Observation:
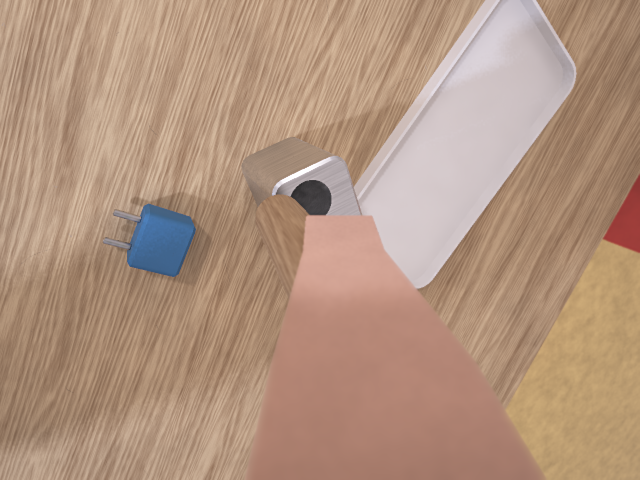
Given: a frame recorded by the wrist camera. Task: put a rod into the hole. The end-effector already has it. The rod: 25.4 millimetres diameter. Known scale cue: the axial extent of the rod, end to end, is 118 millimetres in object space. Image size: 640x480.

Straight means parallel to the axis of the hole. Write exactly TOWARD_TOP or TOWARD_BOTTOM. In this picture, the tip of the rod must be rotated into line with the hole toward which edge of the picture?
TOWARD_TOP

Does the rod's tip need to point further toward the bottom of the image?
No

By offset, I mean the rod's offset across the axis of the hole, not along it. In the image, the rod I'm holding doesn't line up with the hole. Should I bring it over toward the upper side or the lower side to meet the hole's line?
upper

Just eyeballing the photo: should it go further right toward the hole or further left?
It should go further right.

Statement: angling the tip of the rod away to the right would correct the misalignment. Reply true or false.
false

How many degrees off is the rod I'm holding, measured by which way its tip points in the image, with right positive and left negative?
8°

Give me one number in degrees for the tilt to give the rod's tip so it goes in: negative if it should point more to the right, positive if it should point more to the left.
+8°
